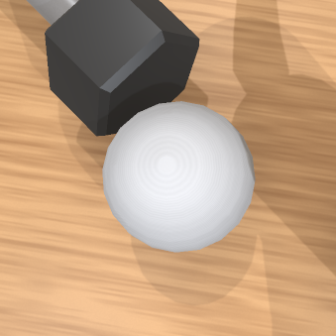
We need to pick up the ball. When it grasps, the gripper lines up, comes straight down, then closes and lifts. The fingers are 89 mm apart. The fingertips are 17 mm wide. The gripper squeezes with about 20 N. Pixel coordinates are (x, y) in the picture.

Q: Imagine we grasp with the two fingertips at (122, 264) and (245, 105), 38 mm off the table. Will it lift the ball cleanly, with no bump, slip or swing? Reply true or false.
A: true
